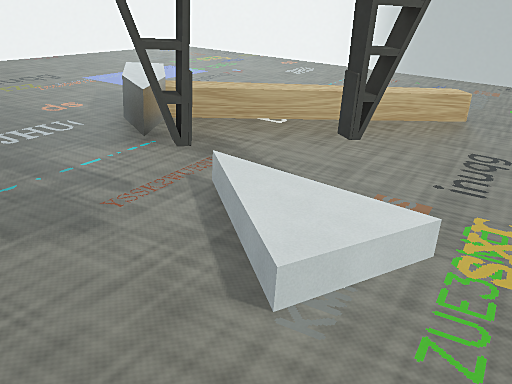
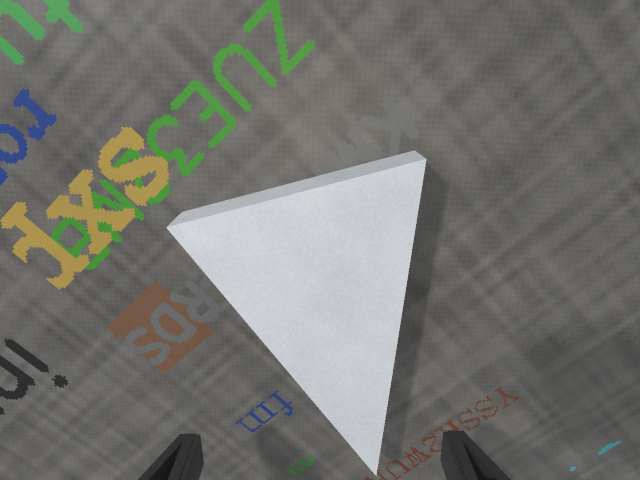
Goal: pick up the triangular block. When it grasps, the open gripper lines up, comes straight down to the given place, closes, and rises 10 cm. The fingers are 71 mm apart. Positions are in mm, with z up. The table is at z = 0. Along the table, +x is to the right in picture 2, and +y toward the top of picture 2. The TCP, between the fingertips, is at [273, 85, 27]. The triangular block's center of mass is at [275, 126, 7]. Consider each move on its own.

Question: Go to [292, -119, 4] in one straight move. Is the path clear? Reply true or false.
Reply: false

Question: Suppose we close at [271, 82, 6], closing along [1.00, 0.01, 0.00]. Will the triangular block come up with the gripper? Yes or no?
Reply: Yes

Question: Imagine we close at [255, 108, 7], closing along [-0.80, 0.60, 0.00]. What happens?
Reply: A finger hits the triangular block on the way in.

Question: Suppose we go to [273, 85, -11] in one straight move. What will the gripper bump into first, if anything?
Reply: The table

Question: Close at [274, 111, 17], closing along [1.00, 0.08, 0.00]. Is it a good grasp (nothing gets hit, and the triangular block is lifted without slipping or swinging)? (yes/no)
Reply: no

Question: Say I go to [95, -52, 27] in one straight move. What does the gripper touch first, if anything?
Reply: Nothing
